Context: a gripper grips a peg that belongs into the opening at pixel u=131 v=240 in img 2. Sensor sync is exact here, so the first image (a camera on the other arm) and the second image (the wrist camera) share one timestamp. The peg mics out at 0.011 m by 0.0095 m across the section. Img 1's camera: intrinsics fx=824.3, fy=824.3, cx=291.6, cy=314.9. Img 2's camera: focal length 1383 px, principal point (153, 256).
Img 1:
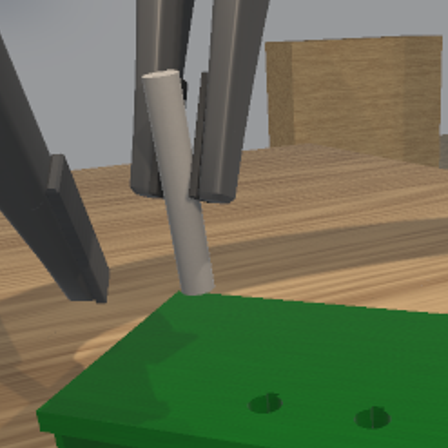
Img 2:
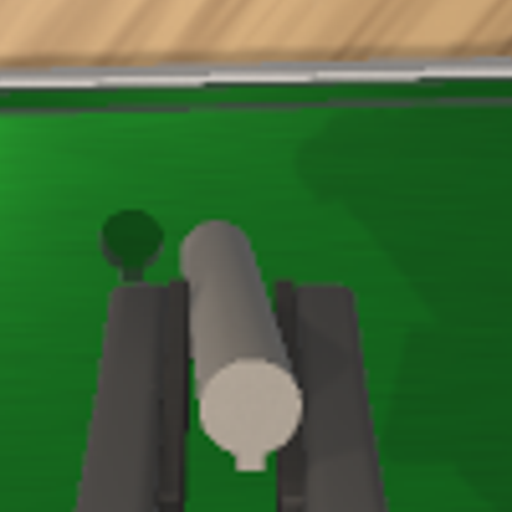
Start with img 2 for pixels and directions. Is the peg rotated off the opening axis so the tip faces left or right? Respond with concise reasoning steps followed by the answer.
Tip at (216, 254)
50 mm back along its center line: (243, 375)
If it were straight, that would be at (223, 381)
The difference has a component of 20.0 px right
At about 10.02 px/mm, that's 20.0 / 10.02 = 2.0 mm
Its rear end leans asin(2.0 / 50) = 2° that way, so its tip points left
=> Left
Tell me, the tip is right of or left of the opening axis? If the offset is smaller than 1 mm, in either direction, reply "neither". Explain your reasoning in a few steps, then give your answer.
Tip at (216, 254), opening at (131, 240)
Gap along the axis ≈ 41.0 mm
Pushed straight in, it lands at (212, 191)
Its miss has a component of 81.0 px right
Scale that way ≈ 6.08 px/mm
Offset = 81.0 / 6.08 = 13.3 mm
=> Right
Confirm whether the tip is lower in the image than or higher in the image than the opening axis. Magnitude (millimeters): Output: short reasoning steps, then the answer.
Tip at (216, 254), opening at (131, 240)
Gap along the axis ≈ 41.0 mm
Pushed straight in, it lands at (212, 191)
Its miss has a component of 50.2 px up in the image
Scale that way ≈ 5.92 px/mm
Offset = 50.2 / 5.92 = 8.5 mm
=> Higher, 8.5 mm
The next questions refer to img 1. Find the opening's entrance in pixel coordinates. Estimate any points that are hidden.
(265, 404)
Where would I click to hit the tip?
(198, 288)
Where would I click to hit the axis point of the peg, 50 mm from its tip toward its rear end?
(166, 111)
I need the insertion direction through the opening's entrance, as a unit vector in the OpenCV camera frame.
[0.07, 0.90, 0.42]
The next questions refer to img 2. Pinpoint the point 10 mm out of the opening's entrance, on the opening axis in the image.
(128, 256)
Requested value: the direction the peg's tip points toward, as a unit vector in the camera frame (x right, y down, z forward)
[-0.01, -0.24, 0.97]
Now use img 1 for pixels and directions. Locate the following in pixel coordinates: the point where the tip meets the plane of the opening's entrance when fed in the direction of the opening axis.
(214, 412)
